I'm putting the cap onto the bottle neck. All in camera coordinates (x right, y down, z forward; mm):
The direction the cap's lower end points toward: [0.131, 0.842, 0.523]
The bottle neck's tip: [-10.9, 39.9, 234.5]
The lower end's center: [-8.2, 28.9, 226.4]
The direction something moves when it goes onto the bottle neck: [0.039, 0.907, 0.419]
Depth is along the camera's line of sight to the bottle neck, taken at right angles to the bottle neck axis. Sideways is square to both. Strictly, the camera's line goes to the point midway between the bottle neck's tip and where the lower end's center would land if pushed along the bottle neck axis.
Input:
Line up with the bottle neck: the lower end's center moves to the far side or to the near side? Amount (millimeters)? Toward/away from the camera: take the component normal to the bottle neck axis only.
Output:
3.0 mm to the far side

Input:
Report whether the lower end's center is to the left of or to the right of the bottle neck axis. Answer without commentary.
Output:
right

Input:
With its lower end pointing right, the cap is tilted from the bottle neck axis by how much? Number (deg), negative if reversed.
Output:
5.8

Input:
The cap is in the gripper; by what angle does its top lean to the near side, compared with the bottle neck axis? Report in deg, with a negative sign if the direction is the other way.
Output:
6.6
